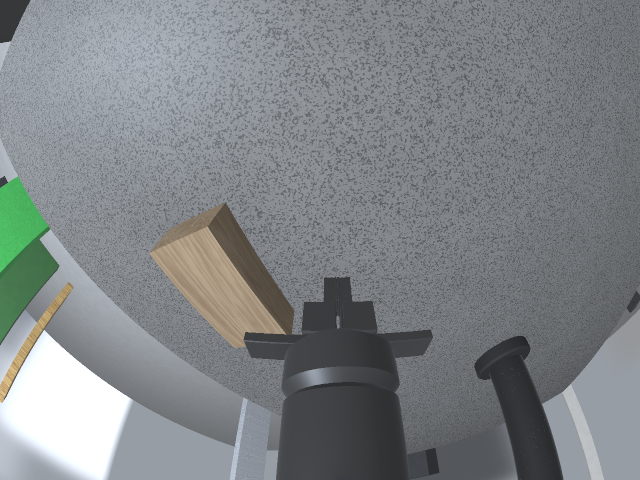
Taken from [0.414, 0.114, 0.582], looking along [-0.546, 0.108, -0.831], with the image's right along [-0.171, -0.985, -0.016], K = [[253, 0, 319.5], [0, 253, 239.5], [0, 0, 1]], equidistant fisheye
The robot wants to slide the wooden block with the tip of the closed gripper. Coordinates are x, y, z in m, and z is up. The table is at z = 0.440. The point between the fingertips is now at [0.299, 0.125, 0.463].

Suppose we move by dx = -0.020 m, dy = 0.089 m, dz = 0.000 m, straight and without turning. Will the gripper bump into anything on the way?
Yes

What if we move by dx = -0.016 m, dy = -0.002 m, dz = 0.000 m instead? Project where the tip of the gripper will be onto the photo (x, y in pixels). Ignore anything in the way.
[342, 302]

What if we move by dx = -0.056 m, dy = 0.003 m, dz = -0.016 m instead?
[341, 319]

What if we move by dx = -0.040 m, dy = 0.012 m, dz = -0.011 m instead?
[328, 313]

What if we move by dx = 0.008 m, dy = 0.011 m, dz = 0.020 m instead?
[317, 301]
